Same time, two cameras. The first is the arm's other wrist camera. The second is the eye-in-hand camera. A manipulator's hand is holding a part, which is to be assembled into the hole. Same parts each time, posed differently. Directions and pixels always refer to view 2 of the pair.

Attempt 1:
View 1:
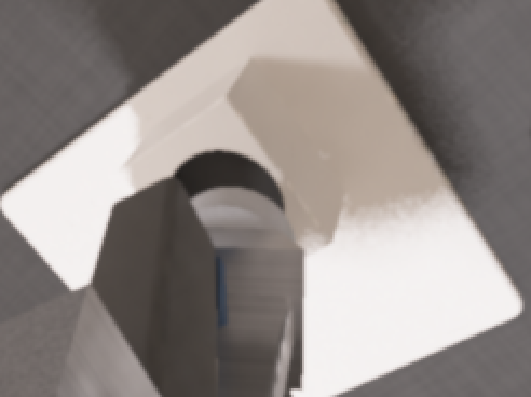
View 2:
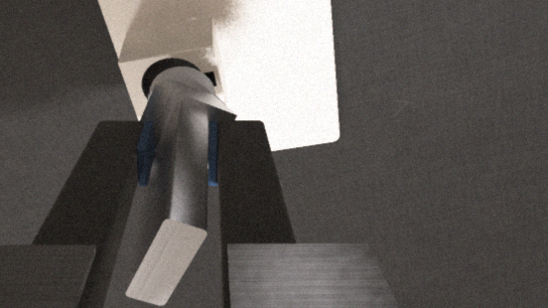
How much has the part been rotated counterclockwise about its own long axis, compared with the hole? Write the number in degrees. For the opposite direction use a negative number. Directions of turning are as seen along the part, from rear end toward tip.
-34.9

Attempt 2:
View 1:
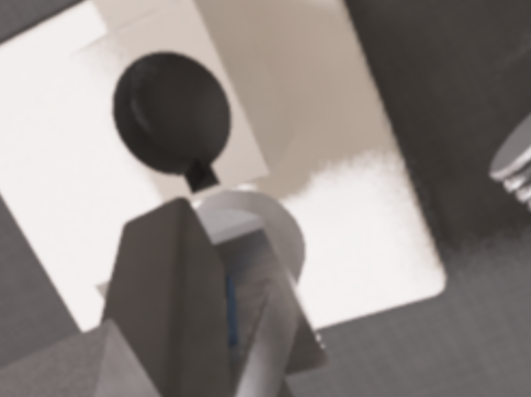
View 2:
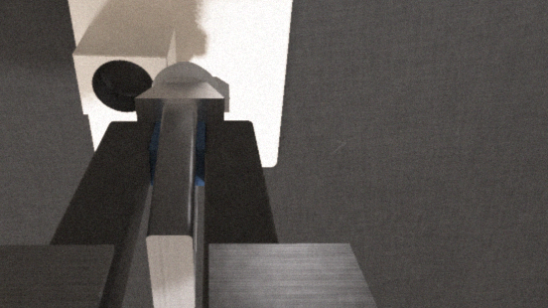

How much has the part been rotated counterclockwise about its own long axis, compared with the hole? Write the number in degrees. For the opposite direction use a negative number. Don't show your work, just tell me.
0.0

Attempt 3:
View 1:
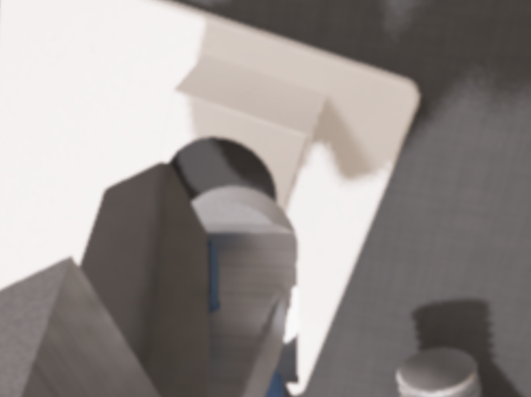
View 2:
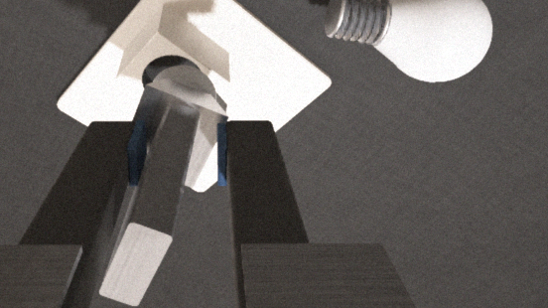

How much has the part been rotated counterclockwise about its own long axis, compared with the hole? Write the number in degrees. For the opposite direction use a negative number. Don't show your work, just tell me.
+18.9

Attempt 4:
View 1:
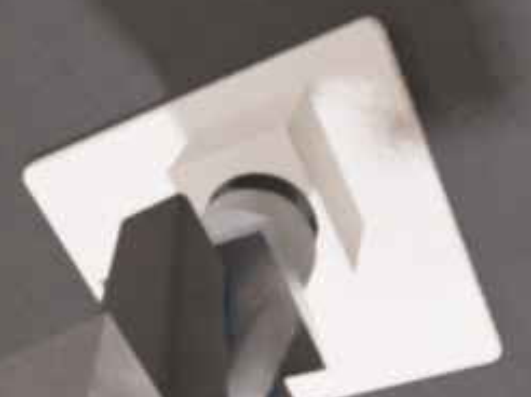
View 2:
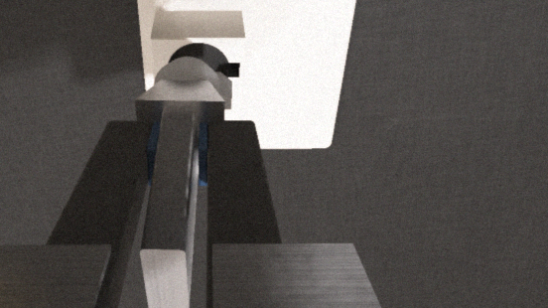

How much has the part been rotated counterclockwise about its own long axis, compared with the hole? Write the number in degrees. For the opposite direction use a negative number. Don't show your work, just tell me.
0.0

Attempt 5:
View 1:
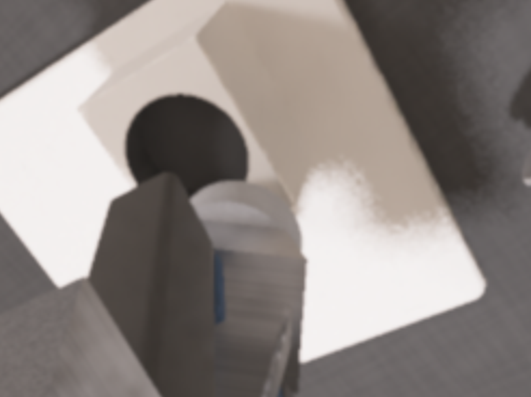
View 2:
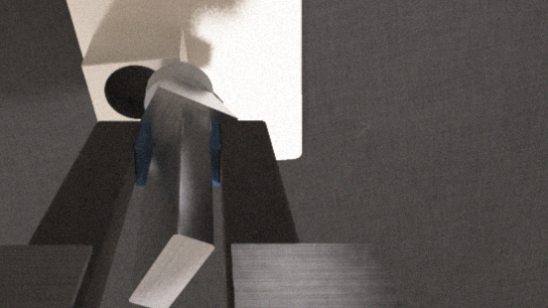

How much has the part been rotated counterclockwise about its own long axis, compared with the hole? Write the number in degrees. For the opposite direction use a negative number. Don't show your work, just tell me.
-33.0
